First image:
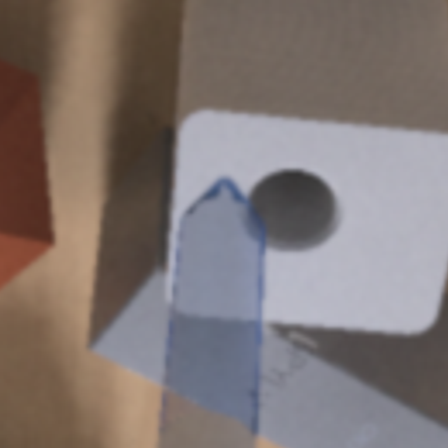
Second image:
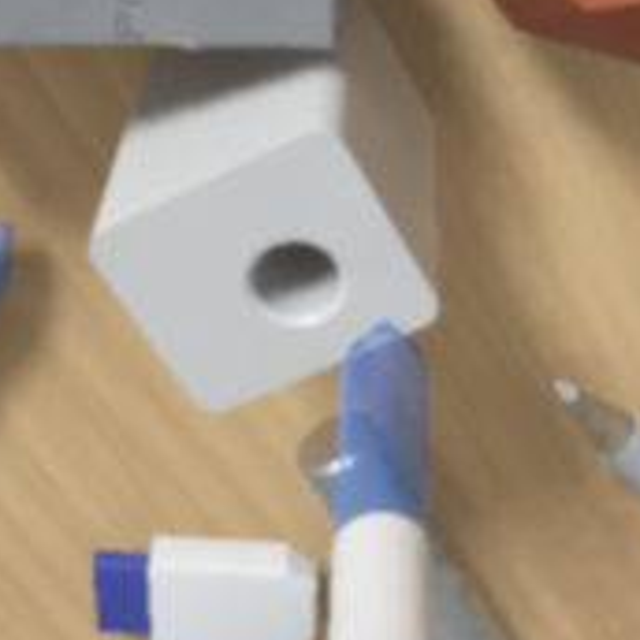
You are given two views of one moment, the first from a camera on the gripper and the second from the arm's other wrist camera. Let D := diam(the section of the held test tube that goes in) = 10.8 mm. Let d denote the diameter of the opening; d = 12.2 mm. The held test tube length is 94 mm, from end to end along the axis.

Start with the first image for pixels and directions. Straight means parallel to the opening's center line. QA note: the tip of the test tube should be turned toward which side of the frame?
Left
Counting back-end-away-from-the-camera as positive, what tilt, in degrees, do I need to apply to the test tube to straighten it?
-2 degrees
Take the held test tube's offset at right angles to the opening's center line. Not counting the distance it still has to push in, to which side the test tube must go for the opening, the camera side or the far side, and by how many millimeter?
To the far side, 9.0 mm.
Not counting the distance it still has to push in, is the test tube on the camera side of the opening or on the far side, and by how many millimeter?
On the camera side, 9.0 mm.
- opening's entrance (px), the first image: (291, 210)
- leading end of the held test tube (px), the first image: (225, 185)
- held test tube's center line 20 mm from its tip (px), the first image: (218, 287)
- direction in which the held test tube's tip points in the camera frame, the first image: [-0.01, -0.74, 0.68]
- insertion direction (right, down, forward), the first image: [-0.04, -0.71, 0.70]
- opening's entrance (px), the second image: (296, 283)
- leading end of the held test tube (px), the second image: (385, 328)
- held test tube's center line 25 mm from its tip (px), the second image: (383, 438)
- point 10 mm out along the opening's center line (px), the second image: (291, 325)
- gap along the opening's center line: 7.0 mm
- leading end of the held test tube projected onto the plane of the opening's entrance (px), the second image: (386, 299)
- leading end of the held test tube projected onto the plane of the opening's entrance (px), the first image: (225, 154)
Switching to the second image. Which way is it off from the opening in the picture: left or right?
Right
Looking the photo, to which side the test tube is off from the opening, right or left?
Right
